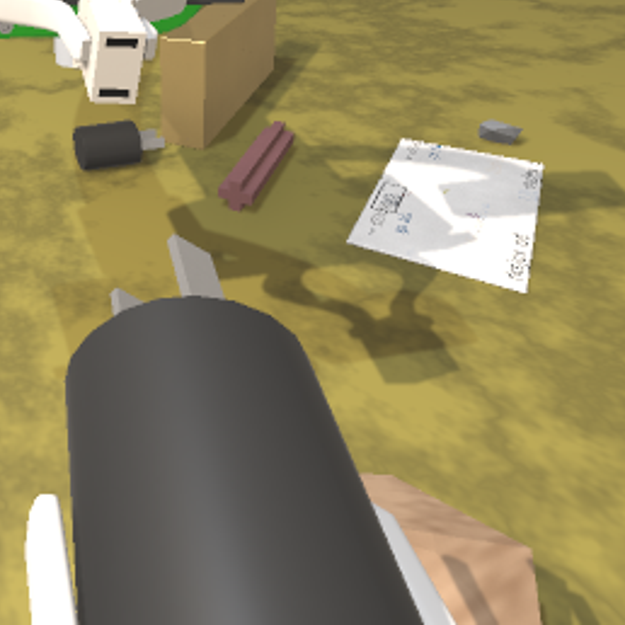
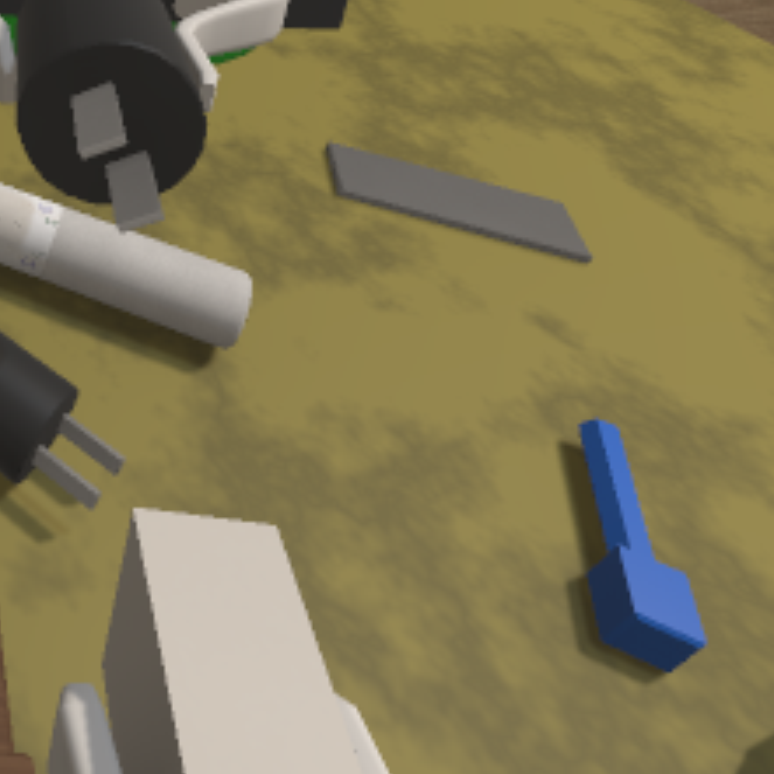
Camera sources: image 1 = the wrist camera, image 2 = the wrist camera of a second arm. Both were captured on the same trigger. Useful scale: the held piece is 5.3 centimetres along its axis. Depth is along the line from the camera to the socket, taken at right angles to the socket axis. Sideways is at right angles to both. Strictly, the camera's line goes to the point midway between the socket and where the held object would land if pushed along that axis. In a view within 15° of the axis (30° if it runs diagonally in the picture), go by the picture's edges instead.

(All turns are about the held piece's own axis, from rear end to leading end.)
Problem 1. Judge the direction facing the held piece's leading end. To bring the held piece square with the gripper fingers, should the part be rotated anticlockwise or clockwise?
clockwise
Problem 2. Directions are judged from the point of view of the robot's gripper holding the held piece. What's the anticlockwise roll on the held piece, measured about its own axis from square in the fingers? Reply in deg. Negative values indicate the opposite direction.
-30
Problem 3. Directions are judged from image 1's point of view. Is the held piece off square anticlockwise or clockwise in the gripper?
clockwise
